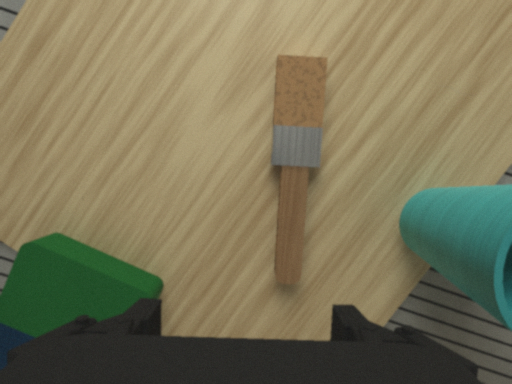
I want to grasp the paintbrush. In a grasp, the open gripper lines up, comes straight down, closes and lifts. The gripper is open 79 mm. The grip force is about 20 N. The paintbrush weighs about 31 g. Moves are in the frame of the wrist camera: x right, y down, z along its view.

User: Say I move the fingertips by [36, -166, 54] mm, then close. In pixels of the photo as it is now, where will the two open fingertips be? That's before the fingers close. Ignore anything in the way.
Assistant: [244, 27] and [366, 33]

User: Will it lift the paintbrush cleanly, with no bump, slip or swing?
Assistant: No.

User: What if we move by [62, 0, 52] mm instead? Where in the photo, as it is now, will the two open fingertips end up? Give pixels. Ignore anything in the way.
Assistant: [283, 286] and [406, 290]

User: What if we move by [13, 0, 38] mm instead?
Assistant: [203, 294] and [336, 298]

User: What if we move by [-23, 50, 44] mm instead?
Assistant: [146, 373] and [275, 376]

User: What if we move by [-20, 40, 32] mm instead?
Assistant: [143, 367] and [281, 371]

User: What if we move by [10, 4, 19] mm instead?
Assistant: [191, 314] and [340, 318]

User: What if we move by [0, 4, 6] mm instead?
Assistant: [165, 324] and [326, 329]

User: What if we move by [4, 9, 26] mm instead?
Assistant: [183, 318] and [326, 322]
